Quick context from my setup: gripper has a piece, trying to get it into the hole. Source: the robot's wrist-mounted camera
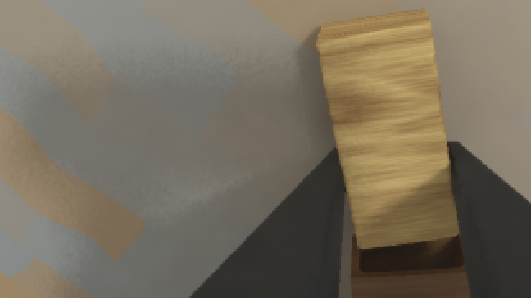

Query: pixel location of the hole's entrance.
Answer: [410, 251]
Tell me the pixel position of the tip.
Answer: [407, 228]
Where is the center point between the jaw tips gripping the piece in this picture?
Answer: [396, 154]
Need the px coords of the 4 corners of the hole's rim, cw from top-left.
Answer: [360, 236], [458, 231], [465, 267], [358, 272]
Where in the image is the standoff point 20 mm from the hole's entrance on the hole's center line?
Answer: [407, 187]
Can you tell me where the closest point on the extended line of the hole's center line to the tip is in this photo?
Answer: [409, 227]
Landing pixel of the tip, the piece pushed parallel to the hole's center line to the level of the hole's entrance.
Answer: [408, 252]
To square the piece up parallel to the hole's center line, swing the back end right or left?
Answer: right
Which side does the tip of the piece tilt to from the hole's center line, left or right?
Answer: right
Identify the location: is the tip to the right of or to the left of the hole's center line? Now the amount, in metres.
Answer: left, 0.0005 m
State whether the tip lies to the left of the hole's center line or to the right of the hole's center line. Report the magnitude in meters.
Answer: left, 0.0005 m
